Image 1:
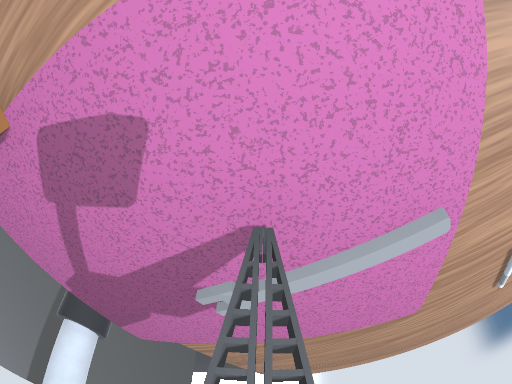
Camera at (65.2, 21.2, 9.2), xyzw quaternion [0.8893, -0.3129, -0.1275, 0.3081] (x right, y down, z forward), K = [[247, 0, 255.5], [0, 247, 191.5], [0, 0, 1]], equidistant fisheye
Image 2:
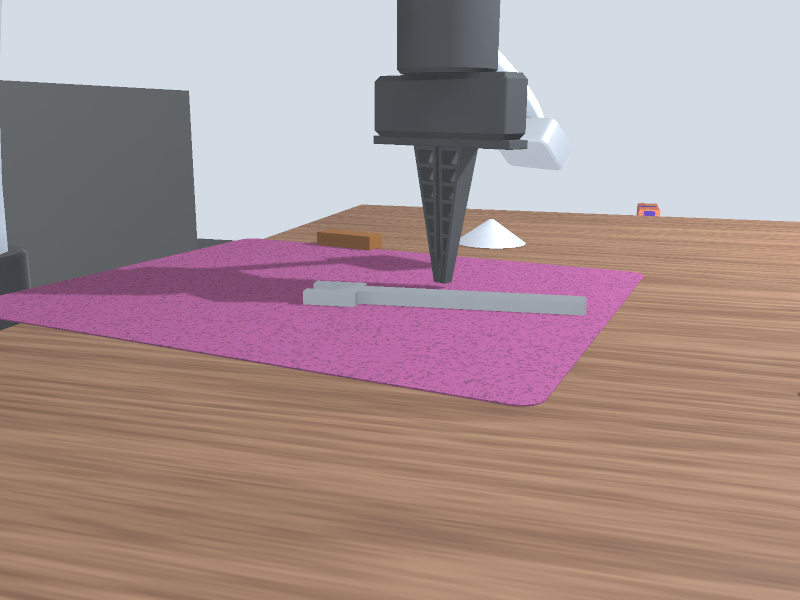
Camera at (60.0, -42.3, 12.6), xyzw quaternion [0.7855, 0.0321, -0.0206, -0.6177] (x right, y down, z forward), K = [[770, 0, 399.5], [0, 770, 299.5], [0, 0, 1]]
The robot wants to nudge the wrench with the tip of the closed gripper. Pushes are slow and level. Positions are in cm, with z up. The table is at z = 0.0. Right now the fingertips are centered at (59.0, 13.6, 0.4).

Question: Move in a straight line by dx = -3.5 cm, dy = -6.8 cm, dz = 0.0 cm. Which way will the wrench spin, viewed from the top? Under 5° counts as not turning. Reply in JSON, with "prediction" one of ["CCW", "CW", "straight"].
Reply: {"prediction": "CCW"}

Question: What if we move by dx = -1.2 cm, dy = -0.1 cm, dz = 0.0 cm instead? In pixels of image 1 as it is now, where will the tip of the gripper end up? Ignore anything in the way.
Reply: (247, 242)

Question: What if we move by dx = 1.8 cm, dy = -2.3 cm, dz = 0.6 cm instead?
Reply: (315, 249)
